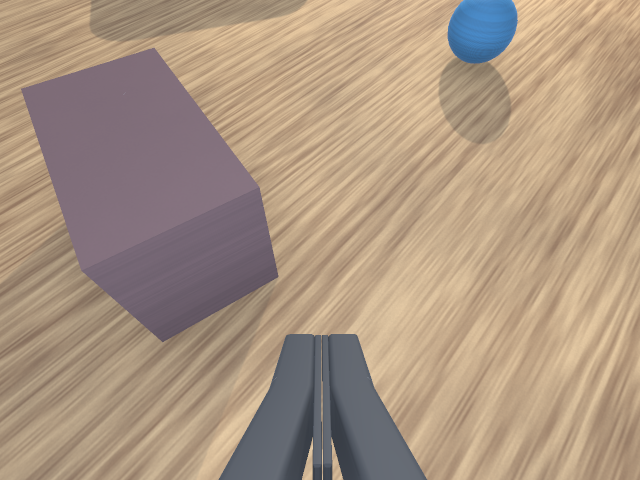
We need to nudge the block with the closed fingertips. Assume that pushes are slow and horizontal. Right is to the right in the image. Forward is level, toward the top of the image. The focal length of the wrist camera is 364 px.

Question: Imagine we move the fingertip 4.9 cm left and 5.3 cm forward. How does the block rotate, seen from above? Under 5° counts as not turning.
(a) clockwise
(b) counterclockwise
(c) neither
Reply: c

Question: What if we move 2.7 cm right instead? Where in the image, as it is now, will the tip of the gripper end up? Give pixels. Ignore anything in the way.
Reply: (416, 356)

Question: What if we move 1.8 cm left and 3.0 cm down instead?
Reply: (270, 381)

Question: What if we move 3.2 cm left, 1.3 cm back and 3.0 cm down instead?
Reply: (226, 420)

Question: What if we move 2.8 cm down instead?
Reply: (321, 379)

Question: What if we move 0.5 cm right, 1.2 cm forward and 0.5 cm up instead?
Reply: (340, 309)

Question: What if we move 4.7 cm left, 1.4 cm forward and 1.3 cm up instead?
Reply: (151, 292)
